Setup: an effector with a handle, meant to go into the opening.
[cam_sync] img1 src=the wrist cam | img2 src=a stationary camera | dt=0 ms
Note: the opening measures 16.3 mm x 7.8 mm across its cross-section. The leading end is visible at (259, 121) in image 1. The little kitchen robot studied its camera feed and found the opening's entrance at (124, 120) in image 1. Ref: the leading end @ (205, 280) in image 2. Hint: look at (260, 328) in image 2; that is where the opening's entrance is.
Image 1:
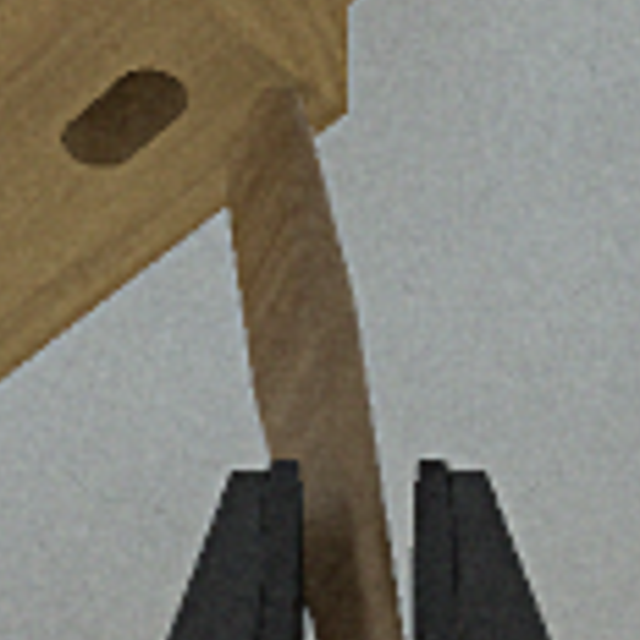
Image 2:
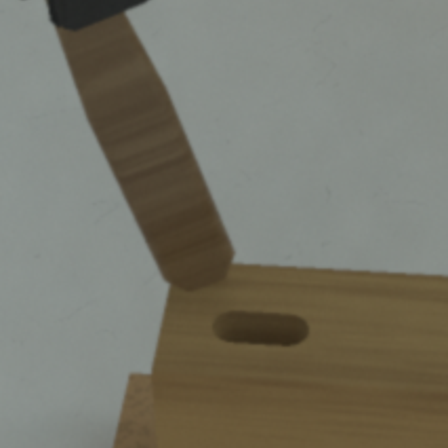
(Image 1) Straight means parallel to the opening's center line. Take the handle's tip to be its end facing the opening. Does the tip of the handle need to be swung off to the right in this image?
Yes.
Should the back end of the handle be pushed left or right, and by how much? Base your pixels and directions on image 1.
Left, 6°
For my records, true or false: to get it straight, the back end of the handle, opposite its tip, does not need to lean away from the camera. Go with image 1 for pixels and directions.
False
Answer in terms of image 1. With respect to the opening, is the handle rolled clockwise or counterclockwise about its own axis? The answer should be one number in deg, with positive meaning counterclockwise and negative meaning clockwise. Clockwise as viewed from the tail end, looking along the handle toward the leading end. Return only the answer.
17
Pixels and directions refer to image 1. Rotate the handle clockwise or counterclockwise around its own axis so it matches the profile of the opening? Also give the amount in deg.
Clockwise, 17°
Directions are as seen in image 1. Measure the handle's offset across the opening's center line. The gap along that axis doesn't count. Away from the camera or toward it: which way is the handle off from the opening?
toward
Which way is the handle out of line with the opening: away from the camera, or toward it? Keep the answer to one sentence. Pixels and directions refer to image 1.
It is out of line toward the camera.
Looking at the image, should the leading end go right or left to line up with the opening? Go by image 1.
Left
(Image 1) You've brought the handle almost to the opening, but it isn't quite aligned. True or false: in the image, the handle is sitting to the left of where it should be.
False
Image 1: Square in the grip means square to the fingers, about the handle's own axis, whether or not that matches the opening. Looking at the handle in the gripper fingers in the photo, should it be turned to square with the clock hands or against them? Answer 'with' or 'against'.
against
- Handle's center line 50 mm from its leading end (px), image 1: (321, 437)
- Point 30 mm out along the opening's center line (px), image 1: (84, 345)
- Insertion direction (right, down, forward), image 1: [0.00, -0.66, 0.75]
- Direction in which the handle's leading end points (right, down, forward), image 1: [-0.15, -0.45, 0.88]
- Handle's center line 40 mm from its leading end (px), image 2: (124, 99)
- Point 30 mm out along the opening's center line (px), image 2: (259, 185)
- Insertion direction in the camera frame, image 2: [0.03, 0.74, 0.68]
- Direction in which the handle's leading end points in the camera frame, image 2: [0.31, 0.68, 0.66]
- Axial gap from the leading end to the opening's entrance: 1.3 mm
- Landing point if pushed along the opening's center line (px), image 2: (206, 286)
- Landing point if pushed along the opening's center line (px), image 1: (259, 113)
